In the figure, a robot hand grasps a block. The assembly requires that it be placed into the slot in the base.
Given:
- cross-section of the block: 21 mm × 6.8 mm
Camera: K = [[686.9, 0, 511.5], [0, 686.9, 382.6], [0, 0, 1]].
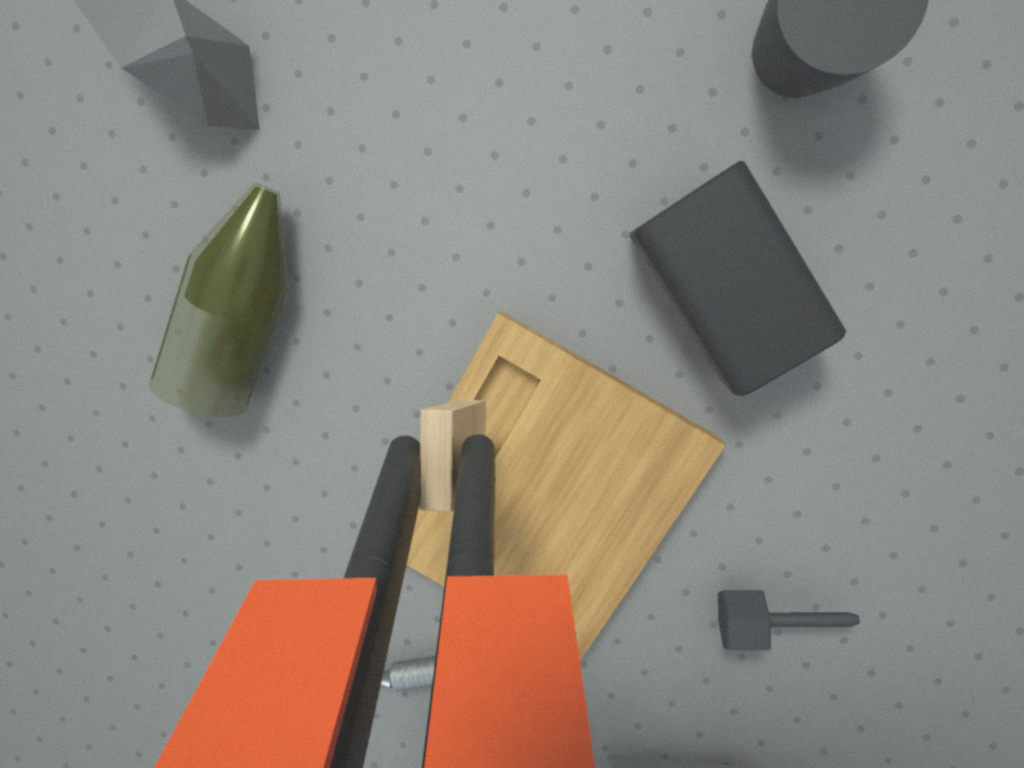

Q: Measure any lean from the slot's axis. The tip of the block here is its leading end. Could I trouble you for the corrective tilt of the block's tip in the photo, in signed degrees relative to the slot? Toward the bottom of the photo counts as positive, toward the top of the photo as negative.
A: -8°
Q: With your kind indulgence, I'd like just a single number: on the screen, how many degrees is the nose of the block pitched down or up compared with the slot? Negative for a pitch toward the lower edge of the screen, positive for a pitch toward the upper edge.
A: -8°
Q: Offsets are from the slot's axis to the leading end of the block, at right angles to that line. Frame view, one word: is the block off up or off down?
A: down
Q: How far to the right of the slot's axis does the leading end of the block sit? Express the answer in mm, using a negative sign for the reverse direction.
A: -3
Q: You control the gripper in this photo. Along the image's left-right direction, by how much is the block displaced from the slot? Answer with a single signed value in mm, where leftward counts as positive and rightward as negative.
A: +3 mm
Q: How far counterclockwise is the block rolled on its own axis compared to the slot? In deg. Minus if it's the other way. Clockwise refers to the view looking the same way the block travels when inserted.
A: 30
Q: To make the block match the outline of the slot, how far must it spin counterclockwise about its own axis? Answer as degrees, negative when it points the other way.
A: -30
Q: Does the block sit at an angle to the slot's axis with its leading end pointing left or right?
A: Right
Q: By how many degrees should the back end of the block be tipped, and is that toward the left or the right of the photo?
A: 5°, toward the right.
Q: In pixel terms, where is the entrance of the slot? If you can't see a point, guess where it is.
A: x=495, y=409
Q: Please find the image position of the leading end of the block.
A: x=472, y=442
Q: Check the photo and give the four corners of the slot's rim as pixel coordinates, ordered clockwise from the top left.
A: x=498, y=355, x=541, y=379, x=492, y=462, x=451, y=438
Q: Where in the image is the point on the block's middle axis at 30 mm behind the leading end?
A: x=436, y=460
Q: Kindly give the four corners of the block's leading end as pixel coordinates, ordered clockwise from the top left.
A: x=459, y=399, x=486, y=400, x=485, y=484, x=458, y=482
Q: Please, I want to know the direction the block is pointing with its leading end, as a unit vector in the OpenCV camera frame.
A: [0.19, -0.05, 0.98]
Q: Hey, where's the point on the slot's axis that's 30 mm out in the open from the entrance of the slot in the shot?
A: x=478, y=437
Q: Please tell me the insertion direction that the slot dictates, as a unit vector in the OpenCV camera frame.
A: [0.11, -0.19, 0.98]
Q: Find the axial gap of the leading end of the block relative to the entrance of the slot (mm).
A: 23 mm
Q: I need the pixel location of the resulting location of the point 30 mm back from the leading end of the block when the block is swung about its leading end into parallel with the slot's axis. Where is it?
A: x=447, y=481
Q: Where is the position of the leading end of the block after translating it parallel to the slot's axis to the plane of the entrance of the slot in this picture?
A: x=486, y=420
